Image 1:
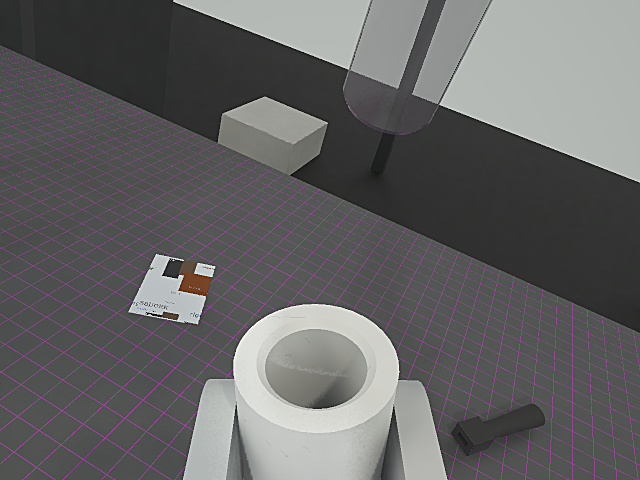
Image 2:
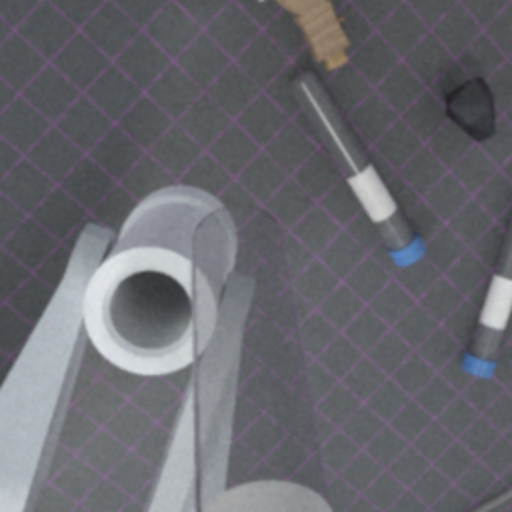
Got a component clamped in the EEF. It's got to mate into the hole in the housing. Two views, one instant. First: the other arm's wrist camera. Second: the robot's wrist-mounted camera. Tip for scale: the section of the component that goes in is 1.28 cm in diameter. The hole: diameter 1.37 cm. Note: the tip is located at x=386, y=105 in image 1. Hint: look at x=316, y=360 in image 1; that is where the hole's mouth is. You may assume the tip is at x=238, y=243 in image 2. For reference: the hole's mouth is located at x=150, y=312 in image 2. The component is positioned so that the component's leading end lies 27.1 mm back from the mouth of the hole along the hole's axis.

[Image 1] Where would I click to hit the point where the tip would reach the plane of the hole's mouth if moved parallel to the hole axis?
x=369, y=262
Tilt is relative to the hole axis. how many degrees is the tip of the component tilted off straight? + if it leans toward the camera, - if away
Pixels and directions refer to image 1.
-17°
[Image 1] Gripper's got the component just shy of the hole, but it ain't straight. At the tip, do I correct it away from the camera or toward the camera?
Toward
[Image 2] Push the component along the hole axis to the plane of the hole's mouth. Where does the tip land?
x=243, y=209
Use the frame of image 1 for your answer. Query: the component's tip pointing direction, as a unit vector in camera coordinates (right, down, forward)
[-0.22, 0.58, 0.78]
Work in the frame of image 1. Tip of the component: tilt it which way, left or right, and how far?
13° to the right
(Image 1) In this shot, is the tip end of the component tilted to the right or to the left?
It's tilted to the left.
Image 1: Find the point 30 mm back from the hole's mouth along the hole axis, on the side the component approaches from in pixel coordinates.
x=324, y=154
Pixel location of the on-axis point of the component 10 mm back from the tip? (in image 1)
x=412, y=40
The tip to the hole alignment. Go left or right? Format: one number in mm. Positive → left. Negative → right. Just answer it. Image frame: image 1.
+6.6
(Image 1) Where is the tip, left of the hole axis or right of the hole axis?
right
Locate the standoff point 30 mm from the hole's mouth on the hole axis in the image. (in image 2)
x=123, y=372
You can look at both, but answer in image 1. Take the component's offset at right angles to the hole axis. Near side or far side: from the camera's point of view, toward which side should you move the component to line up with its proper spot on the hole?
Near side
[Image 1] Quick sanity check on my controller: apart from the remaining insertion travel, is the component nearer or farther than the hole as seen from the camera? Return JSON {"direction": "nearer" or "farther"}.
{"direction": "farther"}
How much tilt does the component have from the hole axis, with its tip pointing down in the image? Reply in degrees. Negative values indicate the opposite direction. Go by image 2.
-21
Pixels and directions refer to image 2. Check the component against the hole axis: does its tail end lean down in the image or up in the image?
down
